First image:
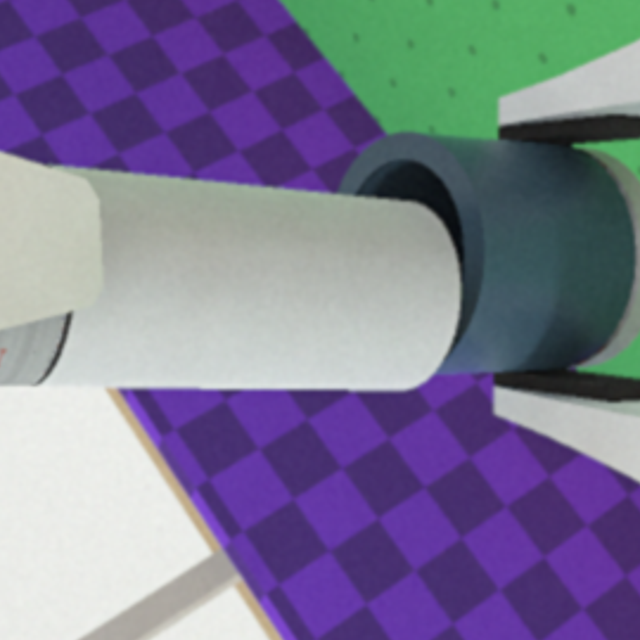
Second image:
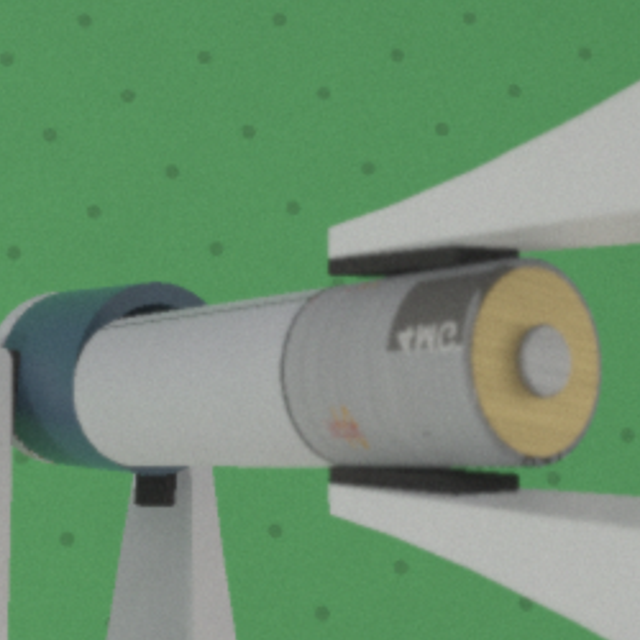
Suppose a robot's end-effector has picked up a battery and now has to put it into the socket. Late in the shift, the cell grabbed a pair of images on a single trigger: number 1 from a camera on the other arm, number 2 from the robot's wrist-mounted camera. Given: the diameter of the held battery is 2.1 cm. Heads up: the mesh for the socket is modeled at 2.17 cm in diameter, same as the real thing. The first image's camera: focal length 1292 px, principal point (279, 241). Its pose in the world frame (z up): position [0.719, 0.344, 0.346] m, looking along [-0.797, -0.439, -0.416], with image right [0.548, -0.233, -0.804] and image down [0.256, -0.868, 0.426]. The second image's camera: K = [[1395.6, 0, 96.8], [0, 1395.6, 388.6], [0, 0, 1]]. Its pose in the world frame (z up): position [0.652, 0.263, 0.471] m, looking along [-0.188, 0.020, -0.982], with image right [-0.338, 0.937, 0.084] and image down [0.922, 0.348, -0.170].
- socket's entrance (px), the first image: (399, 253)
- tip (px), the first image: (403, 295)
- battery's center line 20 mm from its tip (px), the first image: (248, 286)
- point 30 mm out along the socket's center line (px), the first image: (170, 249)
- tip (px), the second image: (134, 392)
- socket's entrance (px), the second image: (158, 378)
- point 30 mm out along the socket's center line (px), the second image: (288, 379)
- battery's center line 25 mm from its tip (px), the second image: (248, 383)
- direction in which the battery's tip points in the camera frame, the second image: [-0.55, 0.05, 0.83]
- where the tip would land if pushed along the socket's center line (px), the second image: (129, 392)
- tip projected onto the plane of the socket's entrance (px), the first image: (413, 295)
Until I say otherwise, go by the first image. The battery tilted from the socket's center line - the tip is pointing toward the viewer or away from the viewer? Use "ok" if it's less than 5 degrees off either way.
ok
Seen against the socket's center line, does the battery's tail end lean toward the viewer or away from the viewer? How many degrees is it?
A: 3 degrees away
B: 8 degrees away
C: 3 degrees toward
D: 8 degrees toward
A
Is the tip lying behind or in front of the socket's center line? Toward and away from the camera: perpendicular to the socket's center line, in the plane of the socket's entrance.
in front
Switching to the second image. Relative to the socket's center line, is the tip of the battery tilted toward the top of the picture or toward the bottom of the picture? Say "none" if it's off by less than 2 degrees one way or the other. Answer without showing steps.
down
